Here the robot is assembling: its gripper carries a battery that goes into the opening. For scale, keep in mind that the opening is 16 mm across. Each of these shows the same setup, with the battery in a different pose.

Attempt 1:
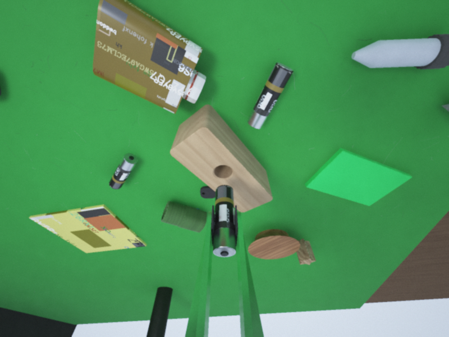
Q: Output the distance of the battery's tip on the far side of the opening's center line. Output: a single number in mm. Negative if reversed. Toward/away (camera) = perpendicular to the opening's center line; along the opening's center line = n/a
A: 3

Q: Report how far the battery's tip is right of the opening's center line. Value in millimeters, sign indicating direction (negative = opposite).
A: 1

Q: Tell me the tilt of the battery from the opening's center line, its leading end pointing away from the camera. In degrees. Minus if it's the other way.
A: 0

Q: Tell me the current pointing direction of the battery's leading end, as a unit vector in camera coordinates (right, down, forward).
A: [0.00, -0.67, 0.74]

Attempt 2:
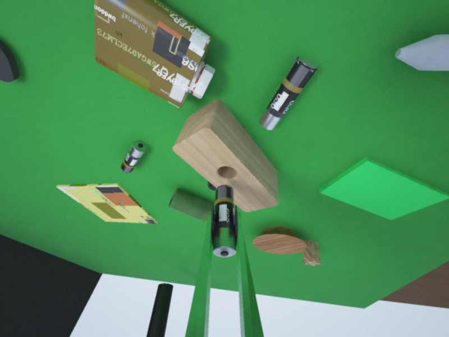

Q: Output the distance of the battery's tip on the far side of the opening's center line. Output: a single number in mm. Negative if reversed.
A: 6

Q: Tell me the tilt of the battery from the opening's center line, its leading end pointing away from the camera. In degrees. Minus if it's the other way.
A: 7

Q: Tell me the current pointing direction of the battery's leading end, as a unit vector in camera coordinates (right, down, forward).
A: [0.00, -0.67, 0.74]

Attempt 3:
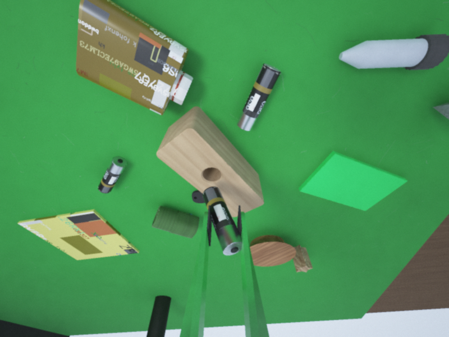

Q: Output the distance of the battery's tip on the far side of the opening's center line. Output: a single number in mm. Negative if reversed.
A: 5

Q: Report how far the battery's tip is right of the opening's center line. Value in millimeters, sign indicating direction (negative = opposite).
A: 0

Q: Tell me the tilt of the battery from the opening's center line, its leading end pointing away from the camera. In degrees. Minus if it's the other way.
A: 3

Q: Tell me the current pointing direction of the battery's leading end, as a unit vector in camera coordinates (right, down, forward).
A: [-0.33, -0.60, 0.73]

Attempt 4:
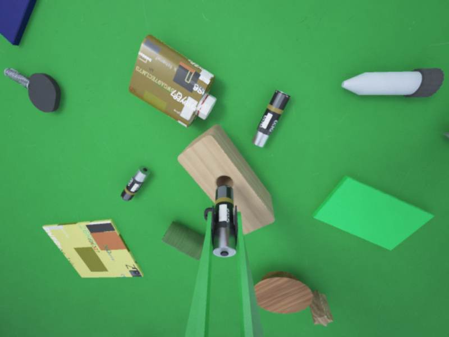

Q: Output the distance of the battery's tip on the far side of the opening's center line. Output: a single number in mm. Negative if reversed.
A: -5

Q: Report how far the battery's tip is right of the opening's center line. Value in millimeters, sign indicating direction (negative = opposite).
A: 1

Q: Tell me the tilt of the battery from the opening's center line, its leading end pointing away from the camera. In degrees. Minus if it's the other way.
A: -14

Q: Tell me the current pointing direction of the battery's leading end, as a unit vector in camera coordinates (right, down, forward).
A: [0.00, -0.67, 0.74]

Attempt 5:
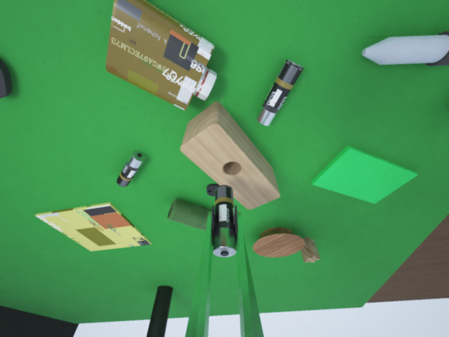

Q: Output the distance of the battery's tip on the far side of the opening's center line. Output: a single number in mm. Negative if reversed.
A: 4

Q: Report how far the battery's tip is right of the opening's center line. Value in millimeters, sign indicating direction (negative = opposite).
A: -7

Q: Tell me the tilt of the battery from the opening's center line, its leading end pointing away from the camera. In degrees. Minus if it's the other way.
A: 0

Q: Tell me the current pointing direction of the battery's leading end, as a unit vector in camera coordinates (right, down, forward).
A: [-0.01, -0.67, 0.74]

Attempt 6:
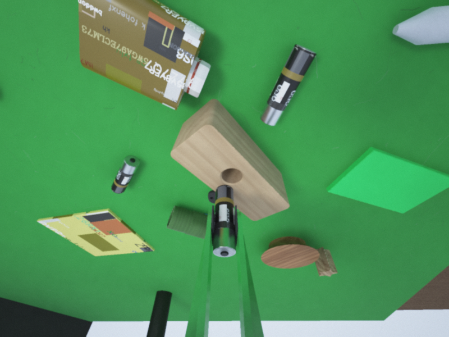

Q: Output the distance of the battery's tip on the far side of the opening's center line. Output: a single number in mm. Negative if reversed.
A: 15

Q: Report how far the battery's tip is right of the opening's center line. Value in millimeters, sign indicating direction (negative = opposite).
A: -5

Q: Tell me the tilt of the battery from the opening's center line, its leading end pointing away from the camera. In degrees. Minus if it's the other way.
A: 0

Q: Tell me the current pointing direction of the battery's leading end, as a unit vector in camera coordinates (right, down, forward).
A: [0.00, -0.67, 0.74]
